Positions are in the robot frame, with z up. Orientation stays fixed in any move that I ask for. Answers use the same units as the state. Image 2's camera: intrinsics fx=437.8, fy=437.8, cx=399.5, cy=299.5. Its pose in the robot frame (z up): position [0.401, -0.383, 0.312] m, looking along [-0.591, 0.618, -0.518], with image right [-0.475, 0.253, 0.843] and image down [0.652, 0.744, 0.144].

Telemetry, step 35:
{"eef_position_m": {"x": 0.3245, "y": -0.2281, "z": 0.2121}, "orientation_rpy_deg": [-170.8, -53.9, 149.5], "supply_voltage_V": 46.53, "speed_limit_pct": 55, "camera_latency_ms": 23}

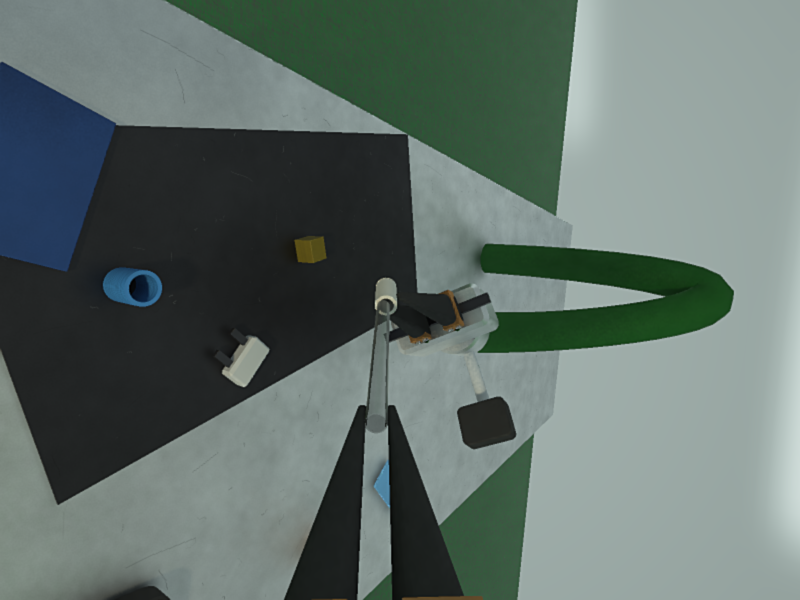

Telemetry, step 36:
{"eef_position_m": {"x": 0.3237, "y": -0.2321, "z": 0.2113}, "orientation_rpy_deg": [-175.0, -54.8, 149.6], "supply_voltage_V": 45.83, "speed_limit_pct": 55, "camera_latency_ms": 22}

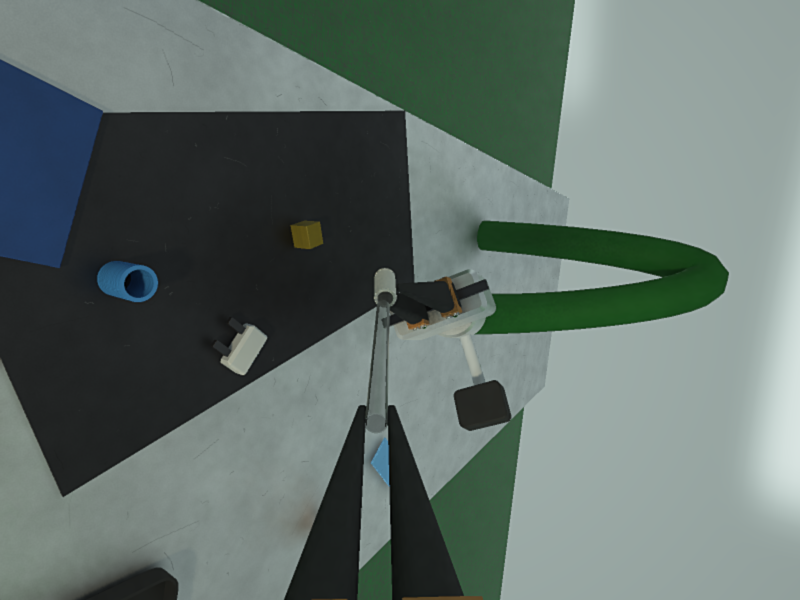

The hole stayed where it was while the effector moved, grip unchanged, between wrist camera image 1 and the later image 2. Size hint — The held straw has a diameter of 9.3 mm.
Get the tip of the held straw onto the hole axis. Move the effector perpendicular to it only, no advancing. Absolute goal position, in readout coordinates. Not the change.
{"x": 0.3215, "y": -0.2367, "z": 0.2133}
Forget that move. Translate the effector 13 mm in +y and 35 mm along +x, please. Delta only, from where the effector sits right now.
{"x": 0.0350, "y": 0.0130, "z": 0.0000}
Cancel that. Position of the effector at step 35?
{"x": 0.3245, "y": -0.2281, "z": 0.2121}
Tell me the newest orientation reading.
[-175.0, -54.8, 149.6]
